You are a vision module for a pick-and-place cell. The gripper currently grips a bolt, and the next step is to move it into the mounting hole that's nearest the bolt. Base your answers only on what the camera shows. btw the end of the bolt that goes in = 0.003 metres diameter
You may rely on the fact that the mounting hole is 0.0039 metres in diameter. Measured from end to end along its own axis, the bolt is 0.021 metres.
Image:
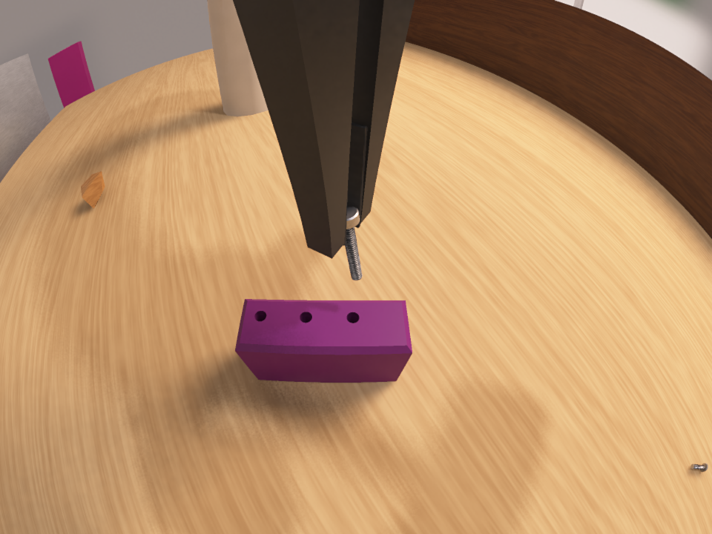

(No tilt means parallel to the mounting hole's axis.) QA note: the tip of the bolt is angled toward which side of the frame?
Right
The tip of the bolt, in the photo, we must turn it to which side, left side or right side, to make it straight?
left
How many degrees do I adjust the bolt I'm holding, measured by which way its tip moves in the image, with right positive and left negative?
-10°
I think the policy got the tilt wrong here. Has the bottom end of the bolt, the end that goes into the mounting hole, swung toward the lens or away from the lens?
toward
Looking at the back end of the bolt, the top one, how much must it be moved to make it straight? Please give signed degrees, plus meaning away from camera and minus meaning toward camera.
-5°
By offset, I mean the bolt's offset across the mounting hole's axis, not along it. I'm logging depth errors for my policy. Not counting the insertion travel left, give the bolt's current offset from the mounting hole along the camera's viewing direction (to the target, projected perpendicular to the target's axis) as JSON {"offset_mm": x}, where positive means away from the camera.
{"offset_mm": 2.7}
